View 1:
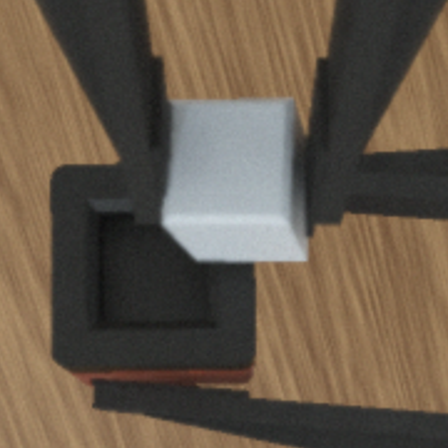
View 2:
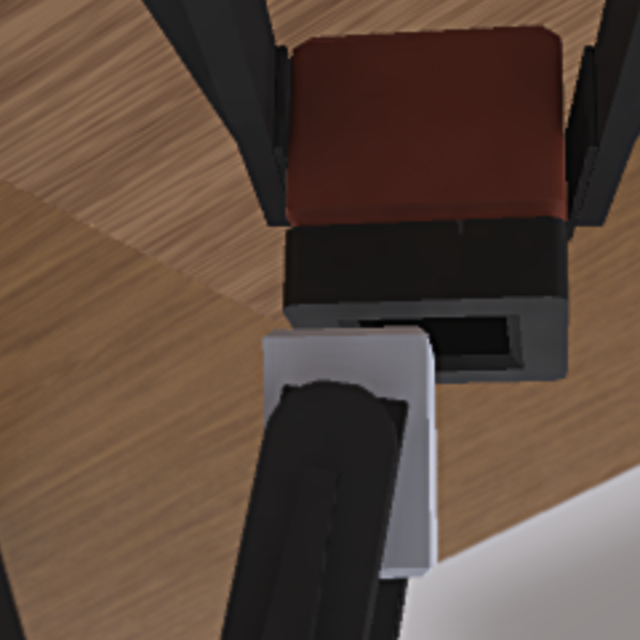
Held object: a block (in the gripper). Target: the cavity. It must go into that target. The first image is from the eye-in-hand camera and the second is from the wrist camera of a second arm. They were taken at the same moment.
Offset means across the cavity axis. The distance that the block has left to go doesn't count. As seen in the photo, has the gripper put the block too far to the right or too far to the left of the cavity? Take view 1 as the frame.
It has put it too far to the right.
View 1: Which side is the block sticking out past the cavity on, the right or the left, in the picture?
right
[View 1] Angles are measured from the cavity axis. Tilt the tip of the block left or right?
Left
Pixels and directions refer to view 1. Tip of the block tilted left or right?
Right
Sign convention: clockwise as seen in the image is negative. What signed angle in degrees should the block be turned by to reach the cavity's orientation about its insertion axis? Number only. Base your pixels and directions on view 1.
3
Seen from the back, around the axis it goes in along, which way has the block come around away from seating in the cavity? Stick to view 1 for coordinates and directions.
Clockwise
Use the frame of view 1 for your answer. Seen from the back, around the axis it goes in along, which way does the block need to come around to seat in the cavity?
Counterclockwise
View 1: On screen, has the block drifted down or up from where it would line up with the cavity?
Up
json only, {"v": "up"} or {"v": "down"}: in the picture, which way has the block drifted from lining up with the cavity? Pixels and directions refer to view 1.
{"v": "up"}
